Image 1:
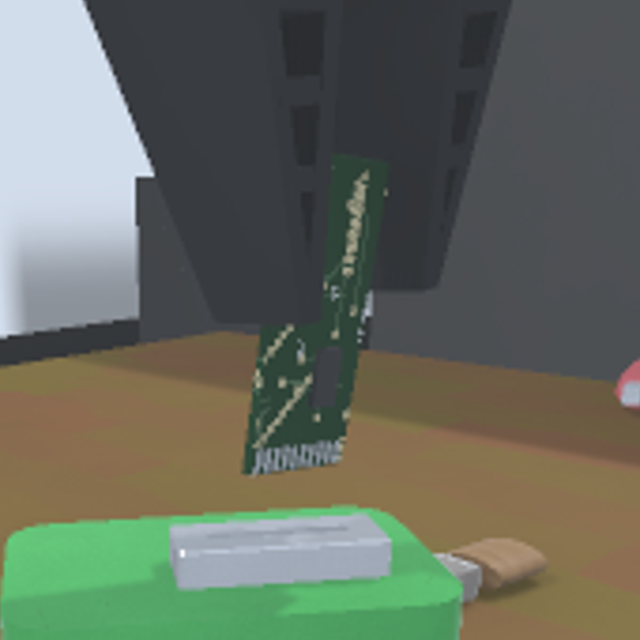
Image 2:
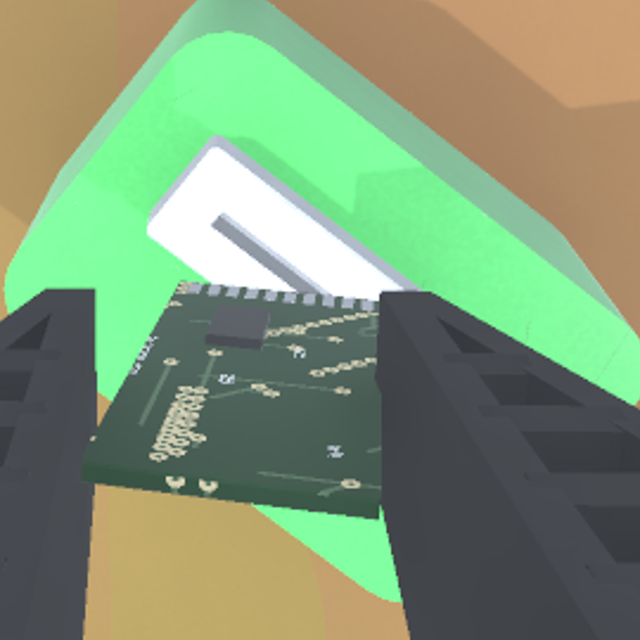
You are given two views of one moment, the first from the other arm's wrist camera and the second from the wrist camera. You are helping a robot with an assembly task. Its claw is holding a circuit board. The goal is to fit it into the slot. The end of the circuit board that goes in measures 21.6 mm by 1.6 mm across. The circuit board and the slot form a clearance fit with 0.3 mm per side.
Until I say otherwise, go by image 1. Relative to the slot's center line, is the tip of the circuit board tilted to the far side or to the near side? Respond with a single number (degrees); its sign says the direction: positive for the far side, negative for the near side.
-2
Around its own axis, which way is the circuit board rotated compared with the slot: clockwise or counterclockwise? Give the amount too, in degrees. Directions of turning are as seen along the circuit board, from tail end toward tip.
counterclockwise, 35°
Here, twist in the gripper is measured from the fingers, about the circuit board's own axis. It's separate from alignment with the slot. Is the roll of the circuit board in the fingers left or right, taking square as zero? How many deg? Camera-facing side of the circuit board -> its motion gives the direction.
left, 2°
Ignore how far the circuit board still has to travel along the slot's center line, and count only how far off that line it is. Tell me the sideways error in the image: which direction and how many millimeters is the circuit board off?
Right, 2.3 mm
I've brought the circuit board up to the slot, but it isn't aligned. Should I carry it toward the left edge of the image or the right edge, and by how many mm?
The left edge, 2.3 mm
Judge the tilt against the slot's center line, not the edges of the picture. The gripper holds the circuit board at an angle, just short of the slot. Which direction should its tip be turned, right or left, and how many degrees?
Right, 7 degrees
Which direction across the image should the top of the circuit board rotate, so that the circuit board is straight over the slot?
Left
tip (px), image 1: (293, 468)
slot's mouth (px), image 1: (277, 532)
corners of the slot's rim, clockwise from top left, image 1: (207, 534), (344, 525), (348, 530), (209, 538)
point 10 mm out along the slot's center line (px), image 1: (278, 471)
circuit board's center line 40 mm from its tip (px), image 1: (333, 200)
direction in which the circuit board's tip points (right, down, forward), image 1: [-0.10, 0.95, 0.31]
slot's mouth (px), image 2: (292, 276)
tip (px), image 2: (280, 297)
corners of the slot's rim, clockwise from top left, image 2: (222, 211), (374, 326), (361, 340), (210, 225)
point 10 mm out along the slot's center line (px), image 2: (295, 310)
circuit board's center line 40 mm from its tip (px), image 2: (235, 454)
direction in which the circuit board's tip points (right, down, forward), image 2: [0.18, -0.16, 0.97]
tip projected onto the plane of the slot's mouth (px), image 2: (277, 263)
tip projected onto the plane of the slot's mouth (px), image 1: (292, 531)
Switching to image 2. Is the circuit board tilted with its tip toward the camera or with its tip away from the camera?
It's tilted 5° with its tip away from the camera.
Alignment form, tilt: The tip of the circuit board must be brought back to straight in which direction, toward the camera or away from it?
The tip must be brought back 5° toward the camera.
